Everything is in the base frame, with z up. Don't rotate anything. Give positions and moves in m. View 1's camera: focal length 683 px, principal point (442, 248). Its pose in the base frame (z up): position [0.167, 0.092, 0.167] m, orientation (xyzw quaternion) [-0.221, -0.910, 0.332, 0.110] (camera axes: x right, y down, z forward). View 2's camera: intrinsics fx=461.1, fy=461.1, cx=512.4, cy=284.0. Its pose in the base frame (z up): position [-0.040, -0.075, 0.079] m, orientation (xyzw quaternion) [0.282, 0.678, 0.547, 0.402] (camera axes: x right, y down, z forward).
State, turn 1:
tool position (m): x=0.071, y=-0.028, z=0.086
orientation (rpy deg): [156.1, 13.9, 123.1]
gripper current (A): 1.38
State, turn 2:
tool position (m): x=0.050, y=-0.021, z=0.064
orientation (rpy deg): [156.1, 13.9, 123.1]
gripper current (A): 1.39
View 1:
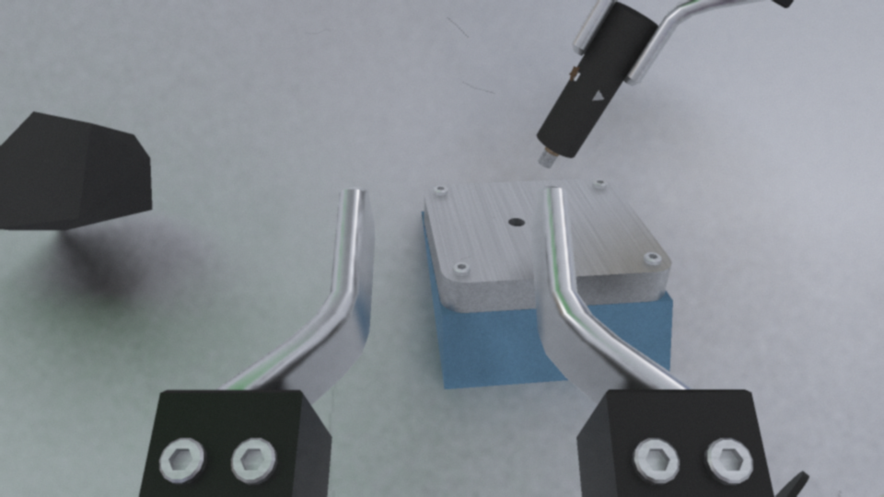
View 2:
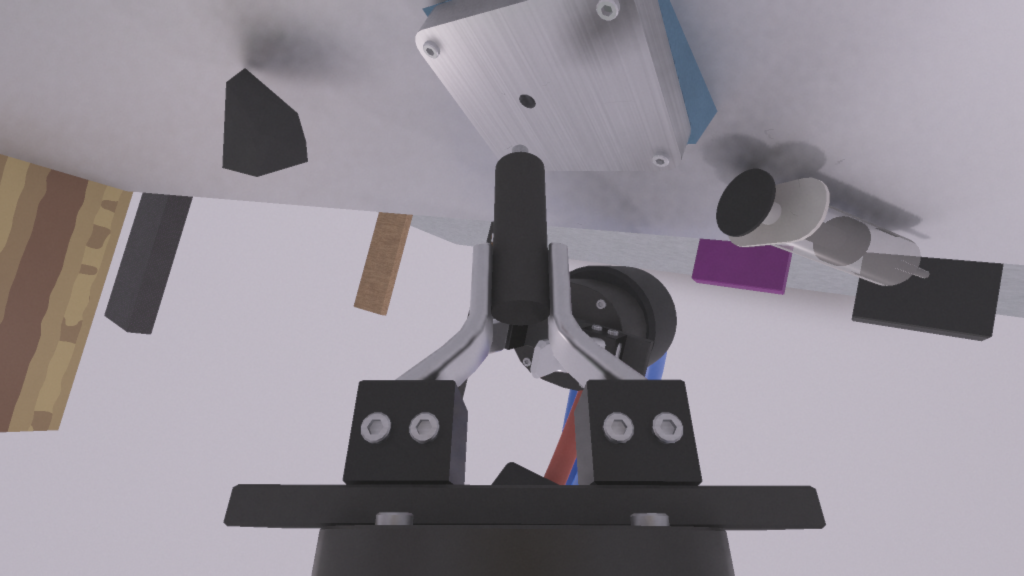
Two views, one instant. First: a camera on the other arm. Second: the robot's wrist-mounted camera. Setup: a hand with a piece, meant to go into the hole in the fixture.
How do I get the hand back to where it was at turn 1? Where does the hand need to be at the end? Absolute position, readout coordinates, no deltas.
x=0.071, y=-0.028, z=0.086

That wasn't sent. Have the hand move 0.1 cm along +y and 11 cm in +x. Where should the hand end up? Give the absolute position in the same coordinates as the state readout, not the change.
x=0.160, y=-0.020, z=0.064
